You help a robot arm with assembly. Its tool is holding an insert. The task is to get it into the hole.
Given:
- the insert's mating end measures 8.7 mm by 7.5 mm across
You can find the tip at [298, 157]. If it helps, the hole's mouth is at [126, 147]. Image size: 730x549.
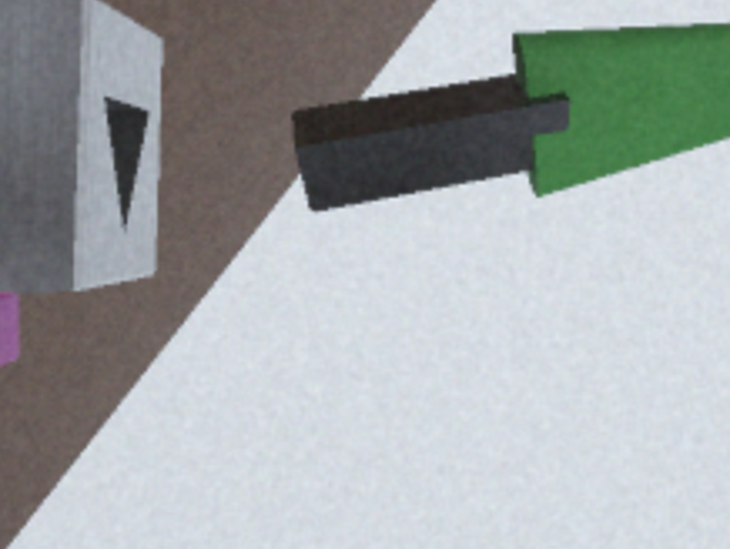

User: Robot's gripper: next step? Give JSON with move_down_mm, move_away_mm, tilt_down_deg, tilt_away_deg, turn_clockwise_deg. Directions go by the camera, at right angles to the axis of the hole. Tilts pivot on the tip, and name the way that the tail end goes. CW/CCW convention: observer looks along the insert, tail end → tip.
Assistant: {"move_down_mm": -0.6, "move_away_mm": -8.2, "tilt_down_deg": 11, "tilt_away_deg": -6, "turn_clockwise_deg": 25}
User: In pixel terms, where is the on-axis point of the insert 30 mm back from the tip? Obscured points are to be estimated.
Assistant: [652, 94]
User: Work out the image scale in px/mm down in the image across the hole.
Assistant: 14.2
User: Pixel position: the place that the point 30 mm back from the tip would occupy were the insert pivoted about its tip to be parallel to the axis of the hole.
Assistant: [666, 160]
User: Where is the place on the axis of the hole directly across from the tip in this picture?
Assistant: [282, 149]
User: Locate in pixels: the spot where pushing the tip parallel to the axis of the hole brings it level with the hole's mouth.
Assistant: [158, 156]
